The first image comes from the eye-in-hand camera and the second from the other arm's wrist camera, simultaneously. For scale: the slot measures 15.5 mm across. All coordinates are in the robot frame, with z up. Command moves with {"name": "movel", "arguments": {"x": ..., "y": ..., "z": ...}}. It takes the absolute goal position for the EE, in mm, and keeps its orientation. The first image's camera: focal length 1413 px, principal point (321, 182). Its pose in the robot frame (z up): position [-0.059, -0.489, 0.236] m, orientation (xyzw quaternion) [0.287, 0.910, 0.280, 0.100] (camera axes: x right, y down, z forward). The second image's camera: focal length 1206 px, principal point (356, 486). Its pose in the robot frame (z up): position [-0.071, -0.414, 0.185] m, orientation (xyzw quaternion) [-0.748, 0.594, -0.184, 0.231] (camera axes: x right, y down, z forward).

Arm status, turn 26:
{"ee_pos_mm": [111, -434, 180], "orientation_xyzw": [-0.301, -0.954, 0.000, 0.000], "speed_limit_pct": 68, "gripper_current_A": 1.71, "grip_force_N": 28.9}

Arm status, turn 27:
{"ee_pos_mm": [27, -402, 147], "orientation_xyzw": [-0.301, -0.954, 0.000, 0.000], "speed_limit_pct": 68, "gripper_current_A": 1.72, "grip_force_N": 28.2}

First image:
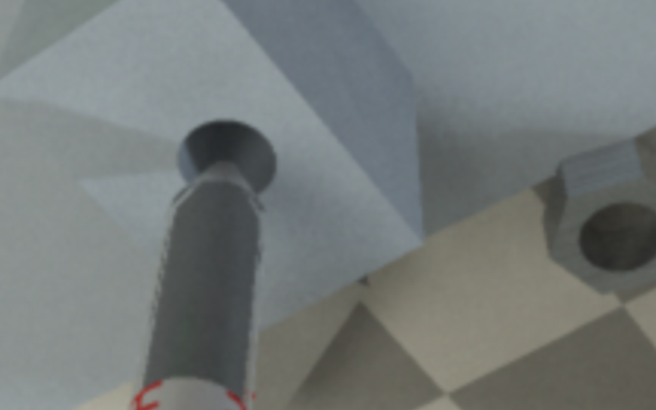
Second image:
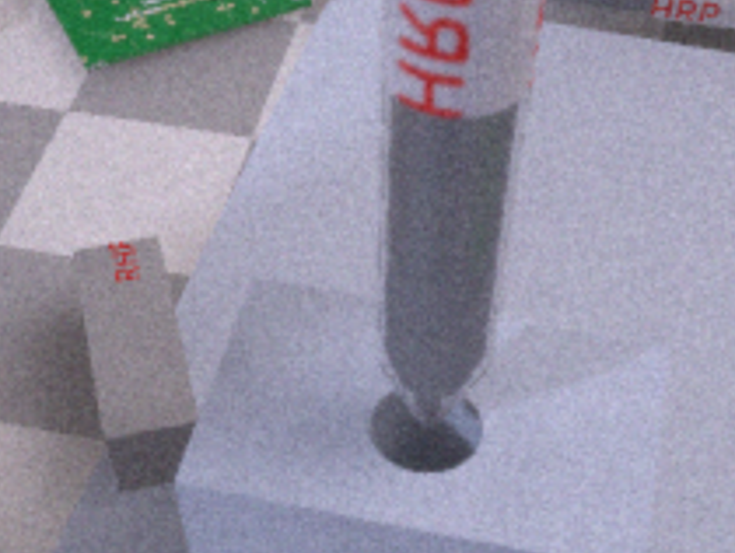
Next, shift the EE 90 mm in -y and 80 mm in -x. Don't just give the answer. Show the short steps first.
Now at [27, -402, 147]
Move by [-80, -90, 0]
x: 27 - 80 = -53
y: -402 - 90 = -492
z: 147 + 0 = 147
=> {"name": "movel", "arguments": {"x": -53, "y": -492, "z": 147}}
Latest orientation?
[-0.301, -0.954, 0.000, 0.000]
